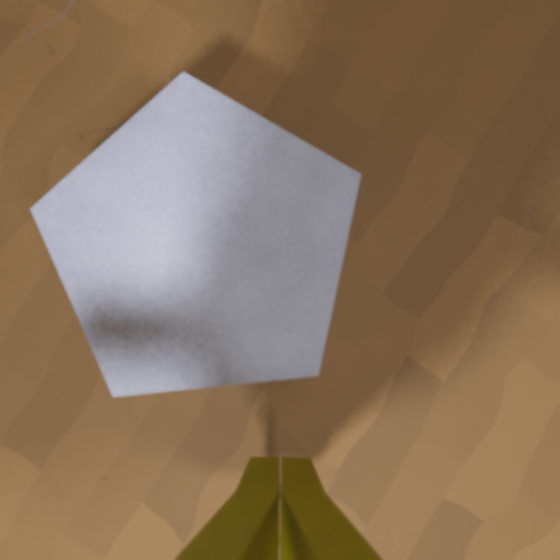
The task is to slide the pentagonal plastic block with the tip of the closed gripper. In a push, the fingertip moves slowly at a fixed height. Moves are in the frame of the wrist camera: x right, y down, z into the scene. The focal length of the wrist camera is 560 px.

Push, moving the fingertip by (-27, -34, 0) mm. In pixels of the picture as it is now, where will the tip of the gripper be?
(166, 346)

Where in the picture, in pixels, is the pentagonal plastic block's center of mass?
(211, 250)

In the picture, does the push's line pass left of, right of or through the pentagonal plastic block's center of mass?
Left of it

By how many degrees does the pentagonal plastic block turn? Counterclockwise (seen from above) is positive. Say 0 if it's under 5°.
-18
